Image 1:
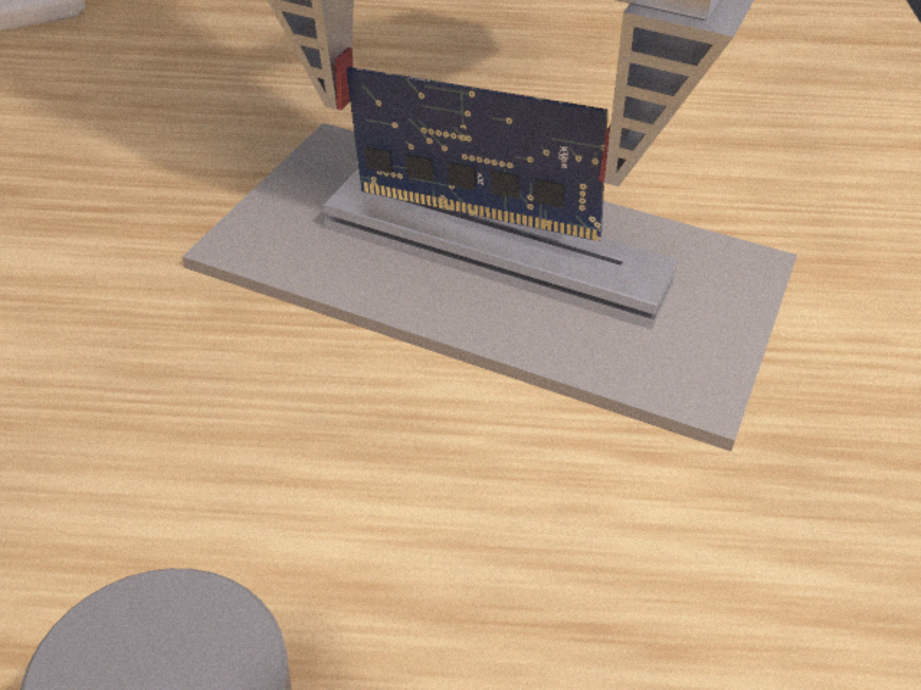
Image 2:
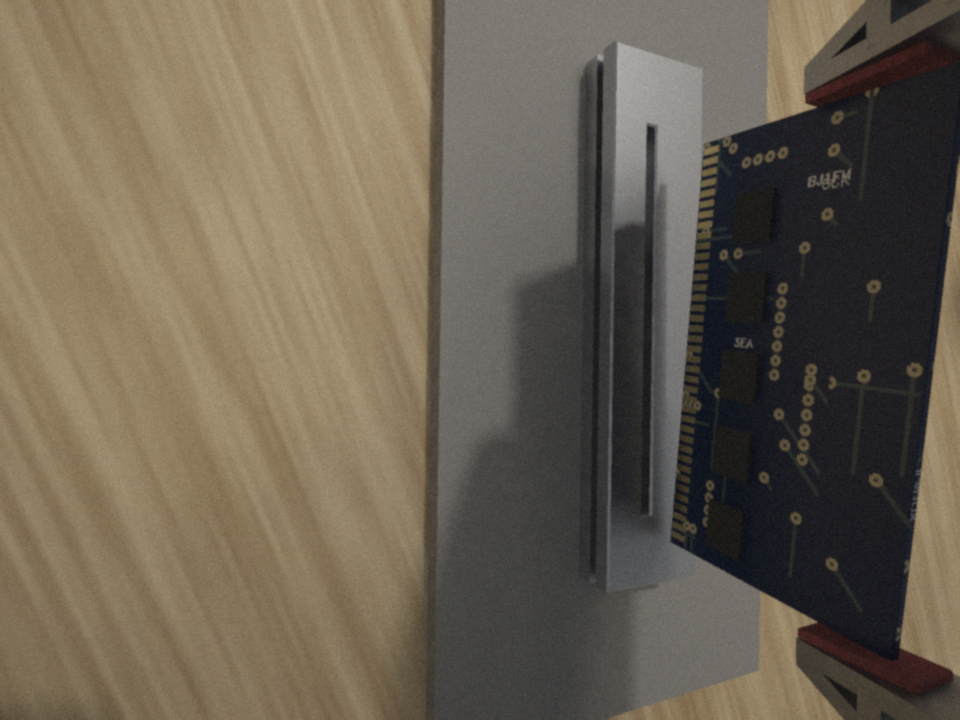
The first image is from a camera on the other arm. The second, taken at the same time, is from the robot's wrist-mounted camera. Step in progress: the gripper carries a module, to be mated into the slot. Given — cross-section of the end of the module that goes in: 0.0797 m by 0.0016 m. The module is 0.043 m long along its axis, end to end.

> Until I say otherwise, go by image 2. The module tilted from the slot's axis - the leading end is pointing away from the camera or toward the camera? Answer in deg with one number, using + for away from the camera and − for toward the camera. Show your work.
Leading end at (688, 348)
30 mm back along its center line: (836, 364)
If it were straight, that would be at (838, 346)
The difference has a component of 1.9 px toward the camera
At about 4.19 px/mm, that's 1.9 / 4.19 = 0.5 mm
Its back end leans asin(0.5 / 30) = 1° that way, so its leading end points away from the camera
Answer: 1

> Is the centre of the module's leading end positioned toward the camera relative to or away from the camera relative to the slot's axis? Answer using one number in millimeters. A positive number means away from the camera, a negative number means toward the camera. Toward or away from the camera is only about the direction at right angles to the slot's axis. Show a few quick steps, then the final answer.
Image 2: leading end at (688, 348), slot at (649, 320)
Image 1: leading end at (476, 214), slot at (499, 226)
Let g be the gap along the axis, d the offset away from image 2's camera, and s the offset downward in image 2
s ≈ 6.2 mm
In image 2 it looks 7.2 mm out along the axis: 0.67 g + 0.74 d - 0.03 s = 7.2
In image 1 it looks 3.1 mm out along the axis: 0.8 g - 0.57 d + 0.16 s = 3.1
Solving: g = 5.9 mm, d = 4.6 mm
Answer: 4.6

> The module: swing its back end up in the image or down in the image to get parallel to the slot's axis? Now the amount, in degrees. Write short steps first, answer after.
Leading end at (688, 348)
30 mm back along its center line: (836, 364)
If it were straight, that would be at (838, 346)
The difference has a component of 18.1 px down in the image
At about 6.56 px/mm, that's 18.1 / 6.56 = 2.8 mm
Its back end leans asin(2.8 / 30) = 5° that way, so its leading end points up in the image
Answer: 5° up
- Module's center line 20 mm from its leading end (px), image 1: (474, 157)
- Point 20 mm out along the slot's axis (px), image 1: (503, 172)
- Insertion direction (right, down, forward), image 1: [-0.04, 0.73, 0.69]
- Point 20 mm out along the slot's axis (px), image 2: (729, 313)
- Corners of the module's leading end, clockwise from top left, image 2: (702, 153), (708, 154), (676, 532), (670, 533)
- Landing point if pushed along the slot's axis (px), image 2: (667, 349)
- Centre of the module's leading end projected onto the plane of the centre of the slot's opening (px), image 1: (475, 230)
